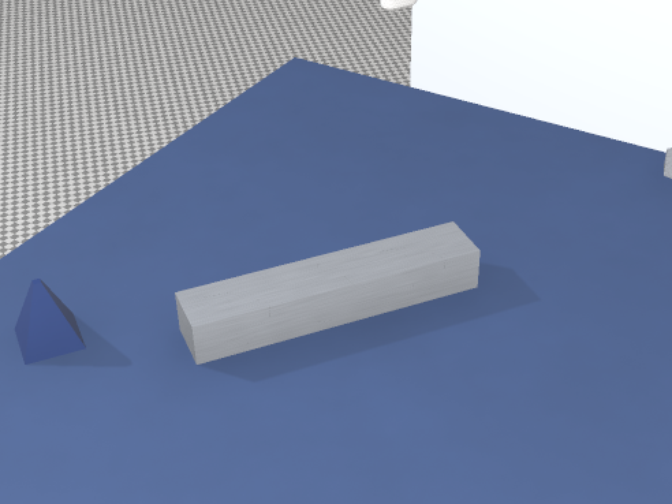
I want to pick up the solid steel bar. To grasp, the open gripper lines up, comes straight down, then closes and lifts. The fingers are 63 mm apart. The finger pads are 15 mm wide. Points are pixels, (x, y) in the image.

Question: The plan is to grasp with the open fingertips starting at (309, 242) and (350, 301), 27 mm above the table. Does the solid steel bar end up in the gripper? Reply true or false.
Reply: false
